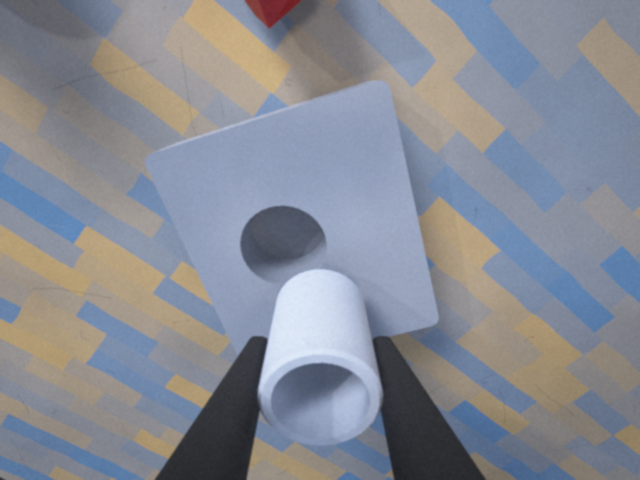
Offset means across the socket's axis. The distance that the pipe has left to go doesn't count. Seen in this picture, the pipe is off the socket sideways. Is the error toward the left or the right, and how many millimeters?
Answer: Toward the right, 17.2 mm

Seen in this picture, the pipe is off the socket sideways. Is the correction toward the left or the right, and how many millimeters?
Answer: Toward the left, 17.2 mm

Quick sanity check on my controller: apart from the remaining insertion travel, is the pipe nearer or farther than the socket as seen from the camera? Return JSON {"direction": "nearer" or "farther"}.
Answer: {"direction": "farther"}

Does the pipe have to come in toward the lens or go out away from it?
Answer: in

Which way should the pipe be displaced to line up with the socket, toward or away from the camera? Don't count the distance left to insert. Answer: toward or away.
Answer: toward
